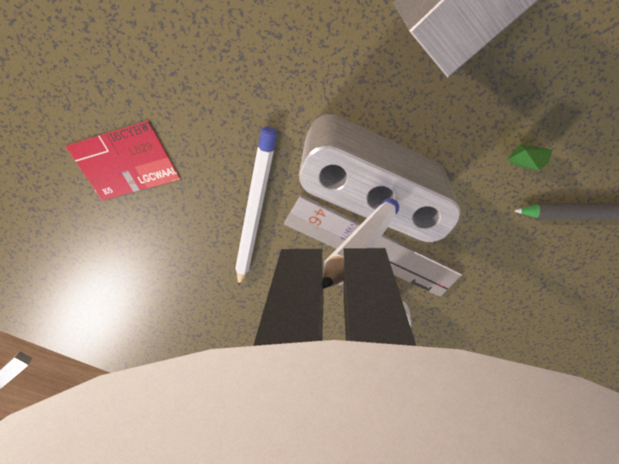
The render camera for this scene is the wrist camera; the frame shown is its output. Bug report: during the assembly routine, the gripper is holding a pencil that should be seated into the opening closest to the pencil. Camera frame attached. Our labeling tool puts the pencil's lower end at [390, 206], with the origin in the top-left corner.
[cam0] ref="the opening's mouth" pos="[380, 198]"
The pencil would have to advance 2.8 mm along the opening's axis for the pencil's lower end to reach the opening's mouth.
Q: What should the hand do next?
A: Tilt the pencil's rear end 10° right and 24° away from the camera, pivoting on its leading end. Move the pencil 4.2 mm left and 4.3 mm toward the camera. Then slide it straight in.
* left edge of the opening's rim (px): [367, 200]
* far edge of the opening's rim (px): [382, 209]
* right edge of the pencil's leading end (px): [397, 206]
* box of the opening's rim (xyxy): [367, 186, 394, 209]
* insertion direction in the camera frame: [0.06, -0.58, 0.81]
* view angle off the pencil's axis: 12°
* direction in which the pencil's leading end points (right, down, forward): [0.30, -0.22, 0.93]
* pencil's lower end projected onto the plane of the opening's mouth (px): [390, 204]
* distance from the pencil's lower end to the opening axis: 6.0 mm
